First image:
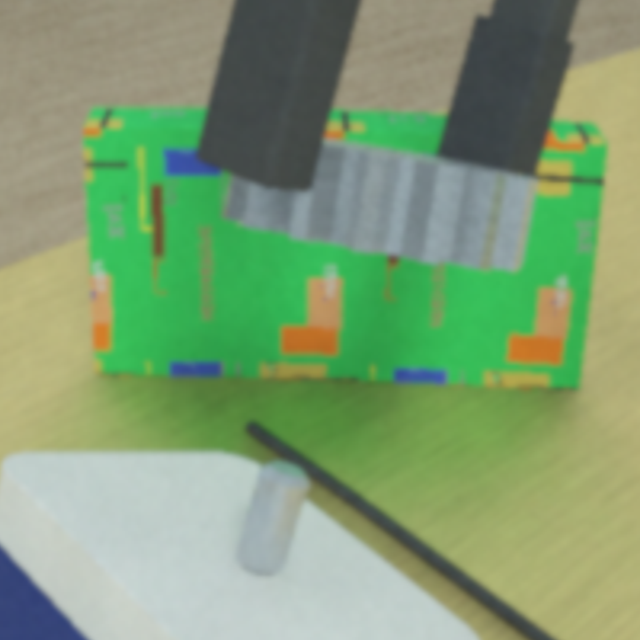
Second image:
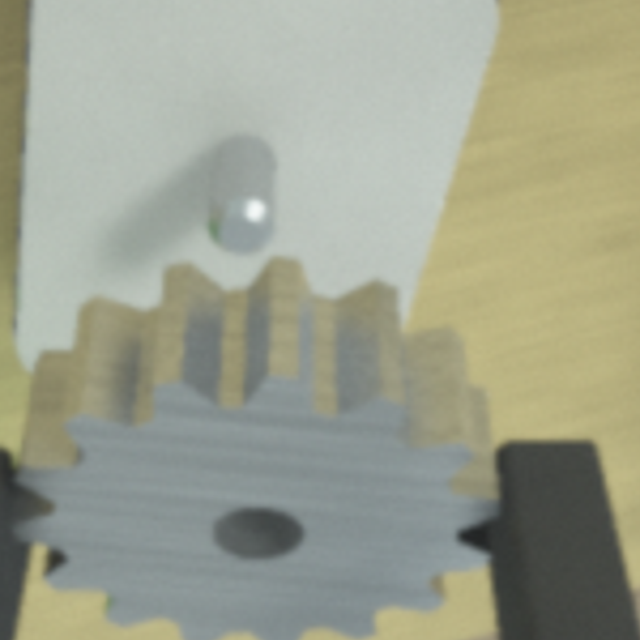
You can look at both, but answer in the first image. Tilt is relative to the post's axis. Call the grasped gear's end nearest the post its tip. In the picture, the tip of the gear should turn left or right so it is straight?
left
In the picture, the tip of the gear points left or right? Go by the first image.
right
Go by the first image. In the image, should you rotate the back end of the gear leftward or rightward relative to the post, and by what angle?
Rightward, 7°
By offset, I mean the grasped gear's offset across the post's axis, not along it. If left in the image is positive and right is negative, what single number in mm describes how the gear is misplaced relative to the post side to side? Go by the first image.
-3.1 mm
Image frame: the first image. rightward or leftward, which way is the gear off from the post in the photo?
rightward
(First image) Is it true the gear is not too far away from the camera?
Yes
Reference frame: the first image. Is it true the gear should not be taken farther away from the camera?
No
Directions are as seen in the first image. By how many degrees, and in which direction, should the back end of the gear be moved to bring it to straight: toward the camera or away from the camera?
5°, toward the camera
